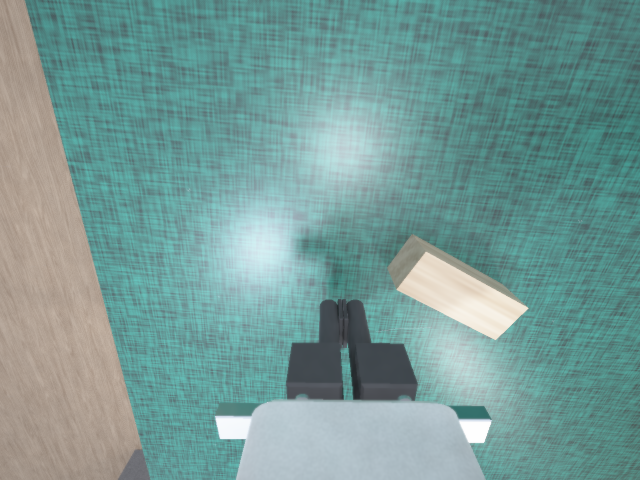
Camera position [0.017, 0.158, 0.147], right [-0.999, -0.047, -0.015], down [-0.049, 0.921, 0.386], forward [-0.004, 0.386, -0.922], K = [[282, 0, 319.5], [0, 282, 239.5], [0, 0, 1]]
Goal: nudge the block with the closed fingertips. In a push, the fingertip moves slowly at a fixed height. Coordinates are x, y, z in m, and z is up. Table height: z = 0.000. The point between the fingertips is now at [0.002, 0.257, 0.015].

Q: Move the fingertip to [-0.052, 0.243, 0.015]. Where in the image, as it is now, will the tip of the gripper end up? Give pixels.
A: [442, 296]

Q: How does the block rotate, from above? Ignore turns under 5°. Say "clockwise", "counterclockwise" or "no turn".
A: clockwise

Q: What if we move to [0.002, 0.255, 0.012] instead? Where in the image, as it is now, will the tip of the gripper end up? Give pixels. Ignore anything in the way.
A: [341, 306]

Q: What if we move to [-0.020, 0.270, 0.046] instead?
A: [389, 376]

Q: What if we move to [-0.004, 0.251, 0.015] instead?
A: [353, 304]

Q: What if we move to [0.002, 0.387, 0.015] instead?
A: [328, 454]

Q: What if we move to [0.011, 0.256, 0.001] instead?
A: [325, 296]

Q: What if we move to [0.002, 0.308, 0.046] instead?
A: [337, 426]
